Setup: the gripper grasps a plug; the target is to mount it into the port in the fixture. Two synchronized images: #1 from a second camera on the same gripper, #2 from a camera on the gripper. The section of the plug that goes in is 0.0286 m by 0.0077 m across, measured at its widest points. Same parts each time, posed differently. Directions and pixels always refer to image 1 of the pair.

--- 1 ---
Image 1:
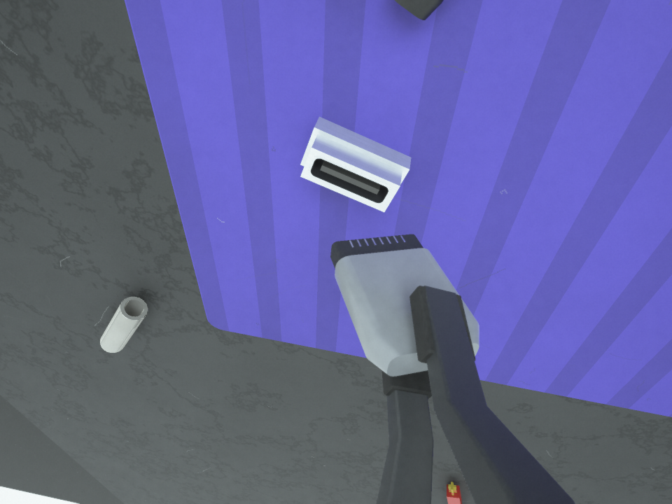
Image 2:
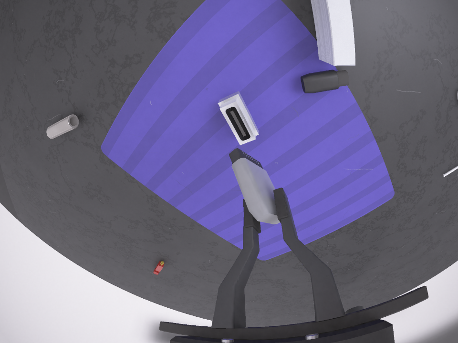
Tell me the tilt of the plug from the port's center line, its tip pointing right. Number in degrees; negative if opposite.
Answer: -25
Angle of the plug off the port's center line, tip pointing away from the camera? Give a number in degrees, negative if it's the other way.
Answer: 8
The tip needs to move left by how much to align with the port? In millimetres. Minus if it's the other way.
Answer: 13.3
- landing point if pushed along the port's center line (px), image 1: x=383, y=194
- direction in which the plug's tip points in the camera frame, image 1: [-0.26, -0.62, 0.74]

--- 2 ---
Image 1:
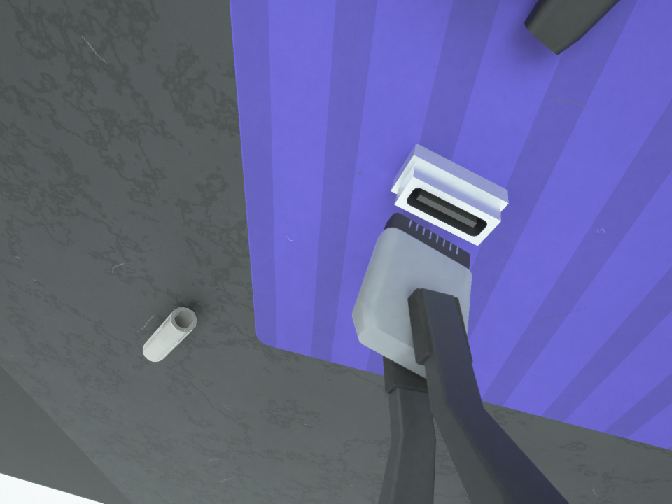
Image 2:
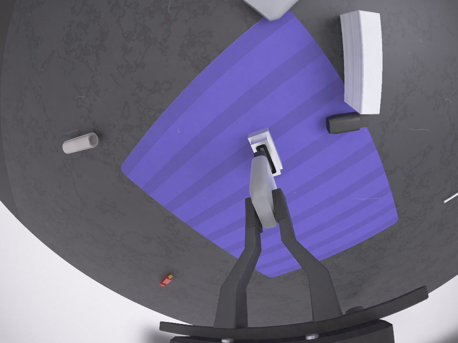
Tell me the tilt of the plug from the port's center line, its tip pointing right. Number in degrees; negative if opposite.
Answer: 2
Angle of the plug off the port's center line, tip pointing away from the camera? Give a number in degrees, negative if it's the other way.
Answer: 1
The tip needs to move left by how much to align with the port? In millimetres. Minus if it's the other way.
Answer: -5.1
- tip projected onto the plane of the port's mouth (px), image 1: x=432, y=206
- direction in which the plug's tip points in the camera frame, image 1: [0.28, -0.64, 0.72]

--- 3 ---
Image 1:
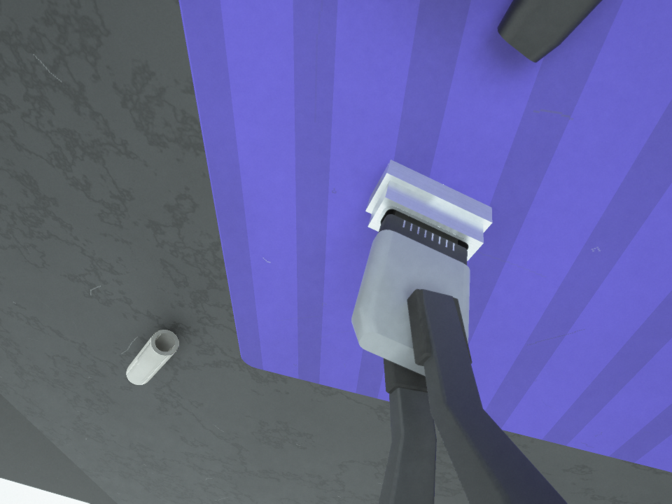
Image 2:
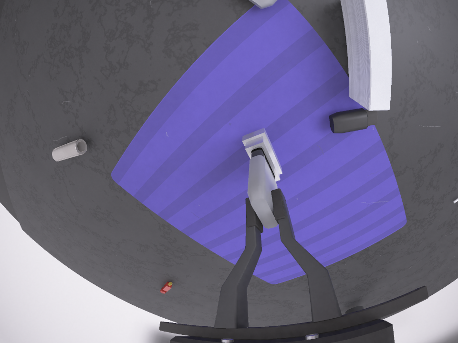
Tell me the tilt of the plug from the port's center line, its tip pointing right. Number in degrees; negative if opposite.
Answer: 0
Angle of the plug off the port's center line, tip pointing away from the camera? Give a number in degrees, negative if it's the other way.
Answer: 0
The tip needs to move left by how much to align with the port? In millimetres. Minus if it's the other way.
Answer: 0.0
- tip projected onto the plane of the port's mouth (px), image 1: x=424, y=234
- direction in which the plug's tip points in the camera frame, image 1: [0.24, -0.66, 0.71]

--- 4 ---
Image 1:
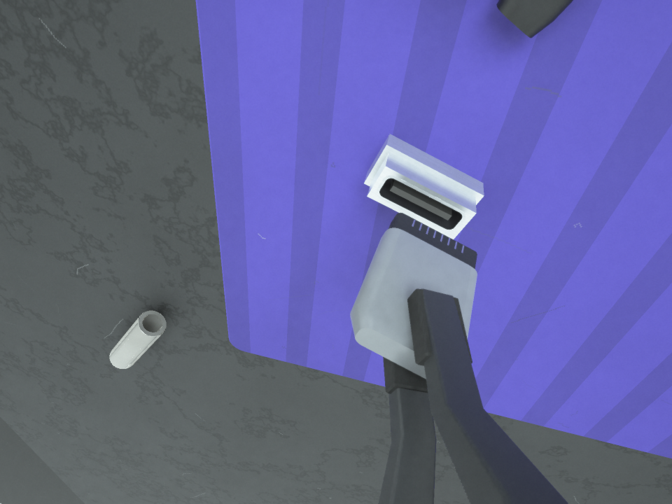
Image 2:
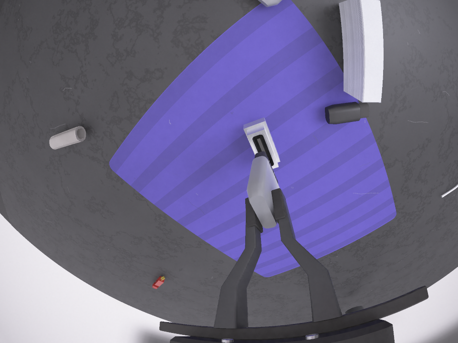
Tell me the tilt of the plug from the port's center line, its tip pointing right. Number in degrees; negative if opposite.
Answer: 7
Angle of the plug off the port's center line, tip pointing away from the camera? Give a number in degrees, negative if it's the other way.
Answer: -2
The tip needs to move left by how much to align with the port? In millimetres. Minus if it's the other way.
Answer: 5.1
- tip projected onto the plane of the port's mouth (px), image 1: x=435, y=213
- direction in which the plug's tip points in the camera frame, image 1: [0.33, -0.65, 0.69]

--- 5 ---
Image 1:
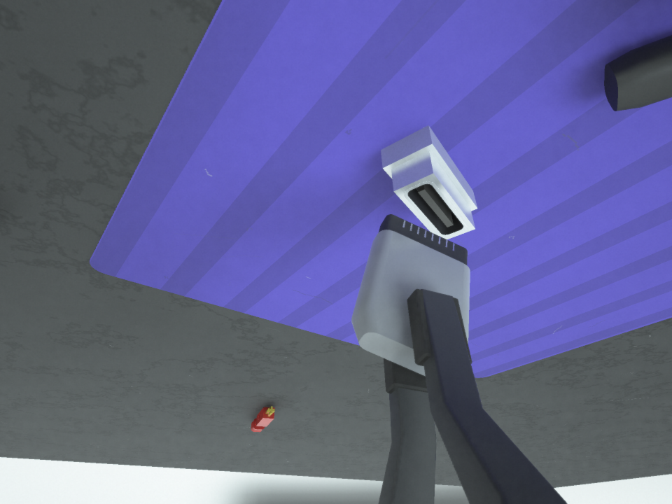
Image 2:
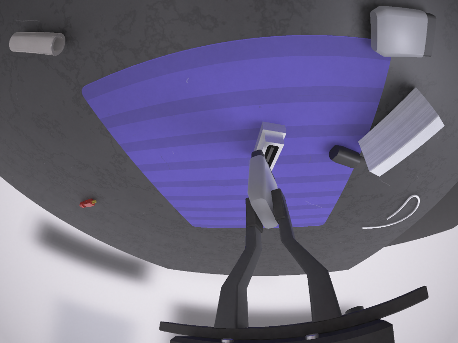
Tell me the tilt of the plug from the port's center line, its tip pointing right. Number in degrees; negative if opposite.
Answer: 10
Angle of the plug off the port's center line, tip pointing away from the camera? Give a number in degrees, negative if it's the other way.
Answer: 17
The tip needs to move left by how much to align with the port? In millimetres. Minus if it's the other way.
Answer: -5.6
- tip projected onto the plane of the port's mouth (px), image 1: x=419, y=211
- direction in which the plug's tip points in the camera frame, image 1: [0.24, -0.66, 0.71]

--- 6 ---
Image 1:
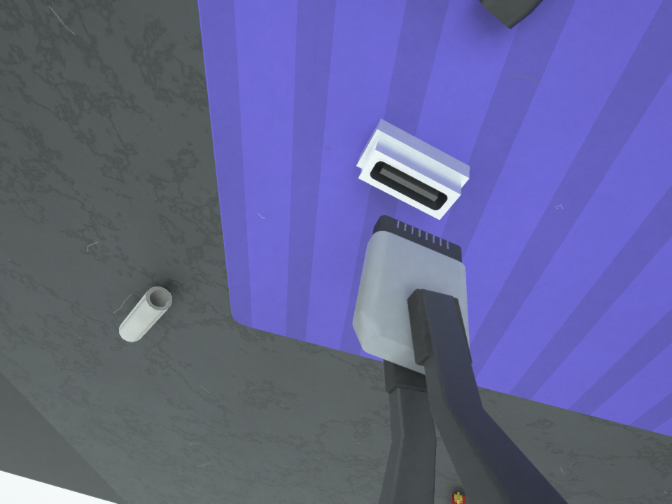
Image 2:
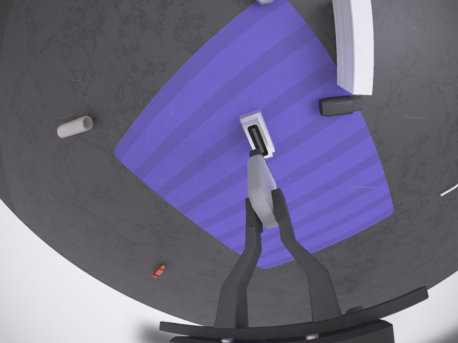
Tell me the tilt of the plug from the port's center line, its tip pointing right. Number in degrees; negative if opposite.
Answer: -3
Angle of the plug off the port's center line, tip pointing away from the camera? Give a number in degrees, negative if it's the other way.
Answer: 0
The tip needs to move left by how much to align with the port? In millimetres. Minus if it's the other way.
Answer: 5.8
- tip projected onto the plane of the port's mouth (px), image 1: x=424, y=193
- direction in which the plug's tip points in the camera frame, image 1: [0.18, -0.67, 0.72]
